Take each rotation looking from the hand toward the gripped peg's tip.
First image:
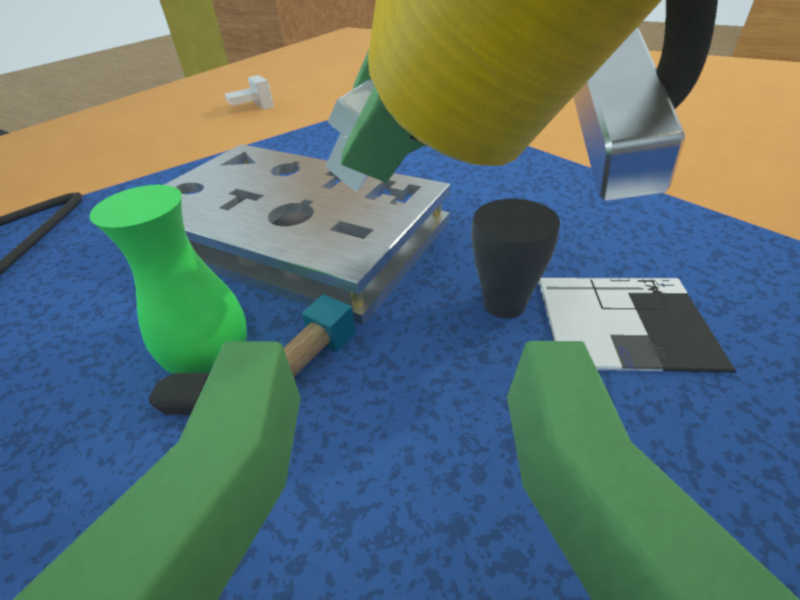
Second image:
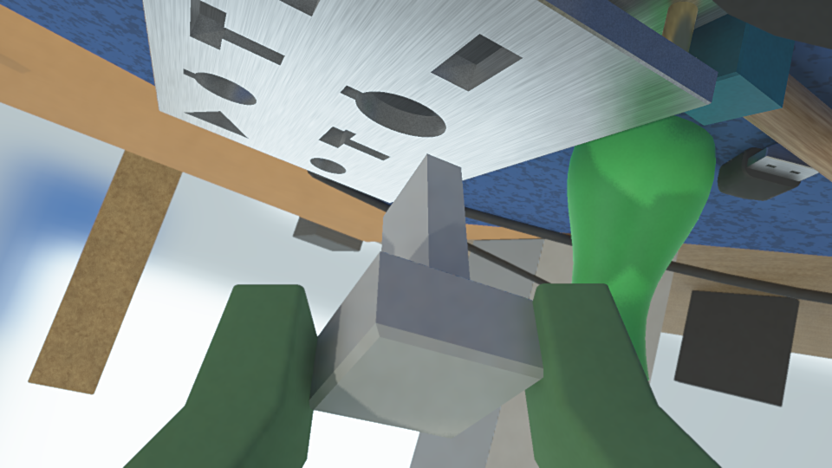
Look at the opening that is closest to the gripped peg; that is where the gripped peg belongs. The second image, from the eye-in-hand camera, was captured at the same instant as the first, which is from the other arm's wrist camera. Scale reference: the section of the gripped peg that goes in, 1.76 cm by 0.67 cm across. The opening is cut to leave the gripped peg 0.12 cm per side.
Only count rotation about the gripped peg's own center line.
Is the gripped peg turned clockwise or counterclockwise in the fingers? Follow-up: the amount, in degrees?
clockwise, 27.8°
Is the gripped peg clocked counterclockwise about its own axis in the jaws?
no
